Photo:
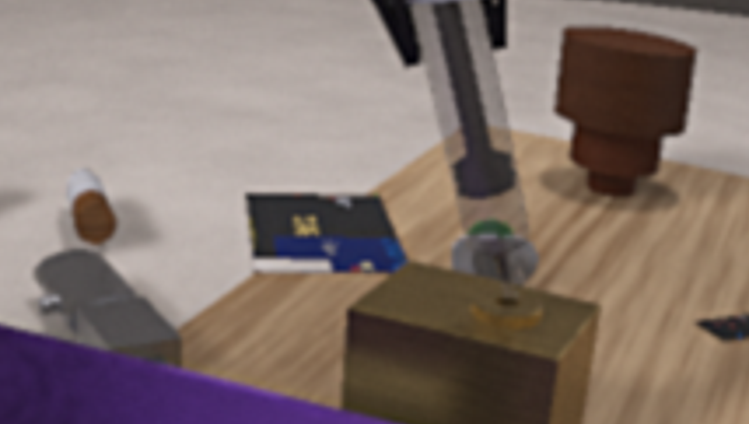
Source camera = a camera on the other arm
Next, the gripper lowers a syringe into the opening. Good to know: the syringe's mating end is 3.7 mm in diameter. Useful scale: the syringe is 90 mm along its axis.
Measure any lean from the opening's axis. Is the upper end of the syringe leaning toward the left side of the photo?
Yes
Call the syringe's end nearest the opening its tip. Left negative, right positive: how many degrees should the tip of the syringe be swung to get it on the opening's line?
-16°
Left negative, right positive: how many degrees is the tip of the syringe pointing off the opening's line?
16°
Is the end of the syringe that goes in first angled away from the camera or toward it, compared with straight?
away
